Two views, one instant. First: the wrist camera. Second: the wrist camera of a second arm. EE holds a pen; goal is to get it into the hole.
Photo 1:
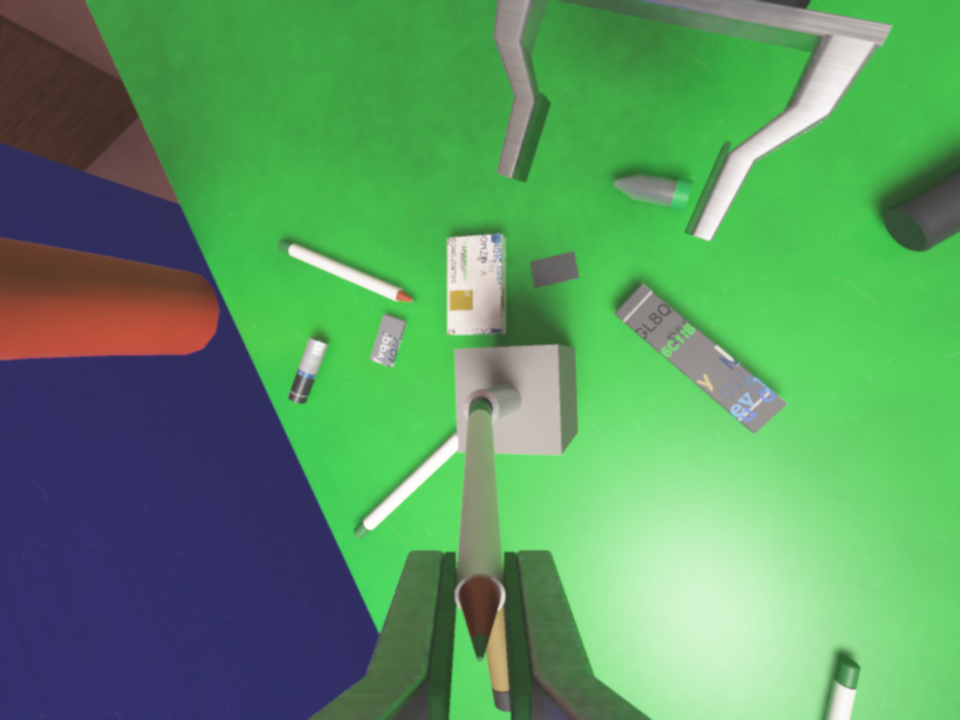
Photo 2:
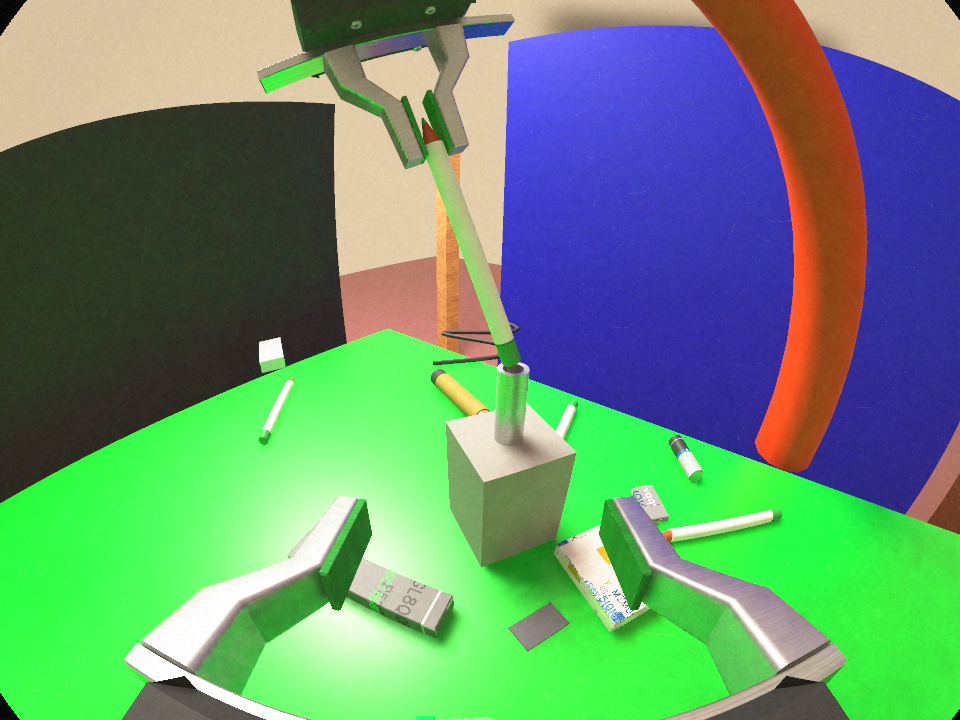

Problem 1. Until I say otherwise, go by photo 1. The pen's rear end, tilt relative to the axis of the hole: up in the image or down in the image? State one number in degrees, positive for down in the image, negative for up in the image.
17
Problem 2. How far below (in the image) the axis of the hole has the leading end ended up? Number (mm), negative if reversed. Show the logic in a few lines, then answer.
Leading end at x=479, y=411, hole at x=480, y=408
Gap along the axis ≈ 2.6 mm
Pushed straight in, it lands at x=481, y=410
Its miss has a component of 2.0 px down in the image
Scale that way ≈ 2.39 px/mm
Offset = 2.0 / 2.39 = 0.8 mm
Final answer: 0.8
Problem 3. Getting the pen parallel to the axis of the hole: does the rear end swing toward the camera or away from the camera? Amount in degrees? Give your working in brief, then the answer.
Leading end at x=479, y=411
50 mm back along its center line: x=479, y=461
If it were straight, that would be at x=431, y=427
The difference has a component of 31.2 px toward the camera
At about 2.95 px/mm, that's 31.2 / 2.95 = 10.6 mm
Its rear end leans asin(10.6 / 50) = 12° that way, so its leading end points away from the camera
Final answer: 12° away
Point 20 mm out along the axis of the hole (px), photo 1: x=464, y=413
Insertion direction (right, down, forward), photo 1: [0.31, 0.00, 0.95]
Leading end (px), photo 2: x=512, y=363
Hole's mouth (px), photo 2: x=513, y=368
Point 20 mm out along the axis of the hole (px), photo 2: x=515, y=330
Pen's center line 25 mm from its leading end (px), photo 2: x=495, y=316
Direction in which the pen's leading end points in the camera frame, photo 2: [0.33, 0.88, 0.34]
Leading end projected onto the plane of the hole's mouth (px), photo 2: x=511, y=368
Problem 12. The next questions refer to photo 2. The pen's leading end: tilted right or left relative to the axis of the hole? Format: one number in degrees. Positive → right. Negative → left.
21
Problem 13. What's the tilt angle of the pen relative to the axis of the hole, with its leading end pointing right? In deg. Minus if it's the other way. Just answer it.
21
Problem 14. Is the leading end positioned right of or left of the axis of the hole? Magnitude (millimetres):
0.7 mm left
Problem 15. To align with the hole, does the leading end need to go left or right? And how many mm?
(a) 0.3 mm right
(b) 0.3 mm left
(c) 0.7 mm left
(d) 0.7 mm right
d
